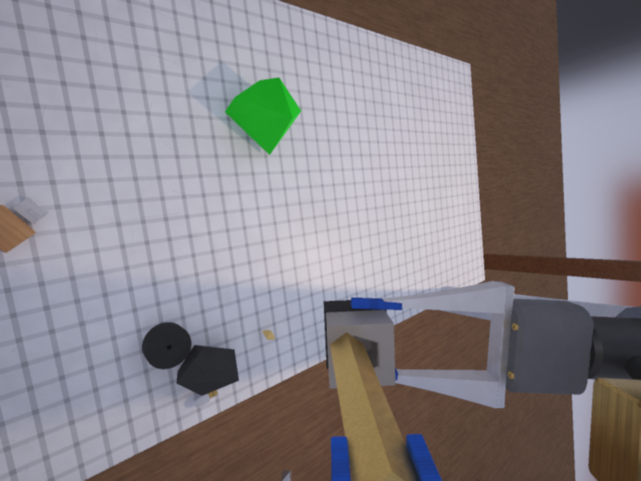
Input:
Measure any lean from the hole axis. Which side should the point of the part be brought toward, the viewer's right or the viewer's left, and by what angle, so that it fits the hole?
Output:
The viewer's right, 2°
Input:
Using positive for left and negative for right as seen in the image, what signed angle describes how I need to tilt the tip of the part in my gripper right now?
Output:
-2°
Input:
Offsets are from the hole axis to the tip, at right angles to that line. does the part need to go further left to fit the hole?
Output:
no
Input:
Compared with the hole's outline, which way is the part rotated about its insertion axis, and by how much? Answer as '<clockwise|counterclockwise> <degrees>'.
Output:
clockwise 20
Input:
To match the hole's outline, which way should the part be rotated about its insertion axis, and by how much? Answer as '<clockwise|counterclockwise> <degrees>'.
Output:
counterclockwise 20
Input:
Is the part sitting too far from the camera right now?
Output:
No
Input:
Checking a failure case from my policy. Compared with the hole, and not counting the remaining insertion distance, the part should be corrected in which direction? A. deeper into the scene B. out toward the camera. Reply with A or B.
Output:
A
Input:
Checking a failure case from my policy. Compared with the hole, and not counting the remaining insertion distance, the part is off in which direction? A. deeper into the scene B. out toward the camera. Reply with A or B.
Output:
B
